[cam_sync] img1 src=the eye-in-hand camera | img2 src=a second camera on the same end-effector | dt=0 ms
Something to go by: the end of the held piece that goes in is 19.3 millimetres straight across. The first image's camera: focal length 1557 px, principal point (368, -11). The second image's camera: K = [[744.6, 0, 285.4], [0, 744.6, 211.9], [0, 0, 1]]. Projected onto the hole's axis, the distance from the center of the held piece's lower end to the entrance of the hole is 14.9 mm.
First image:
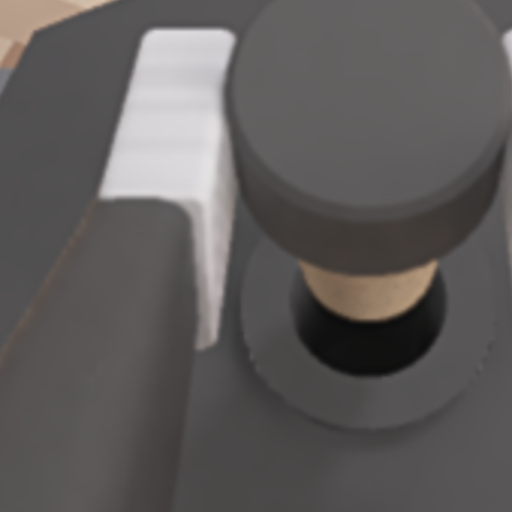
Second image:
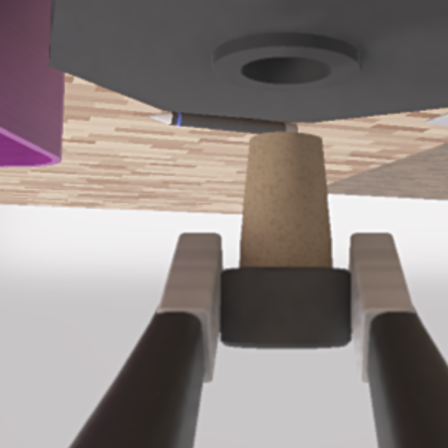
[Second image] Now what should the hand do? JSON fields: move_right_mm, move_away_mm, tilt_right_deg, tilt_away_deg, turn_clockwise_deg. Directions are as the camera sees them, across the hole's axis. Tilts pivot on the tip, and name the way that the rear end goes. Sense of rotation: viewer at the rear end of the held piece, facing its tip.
{"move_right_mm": 0.0, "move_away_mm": 0.0, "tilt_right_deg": 0, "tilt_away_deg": 0, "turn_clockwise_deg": 0}
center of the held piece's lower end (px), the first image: (368, 255)
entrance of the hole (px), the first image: (368, 300)
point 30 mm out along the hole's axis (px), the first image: (368, 202)
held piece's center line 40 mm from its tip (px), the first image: (368, 94)
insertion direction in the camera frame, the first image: [0.00, 0.52, 0.85]
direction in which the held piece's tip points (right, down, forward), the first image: [0.00, 0.52, 0.85]
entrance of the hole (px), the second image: (286, 71)
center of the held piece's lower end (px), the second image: (286, 139)
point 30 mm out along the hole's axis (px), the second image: (286, 210)
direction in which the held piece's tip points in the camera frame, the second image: [0.00, -0.99, 0.11]
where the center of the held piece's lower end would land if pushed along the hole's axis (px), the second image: (286, 71)
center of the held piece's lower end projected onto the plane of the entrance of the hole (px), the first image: (368, 300)
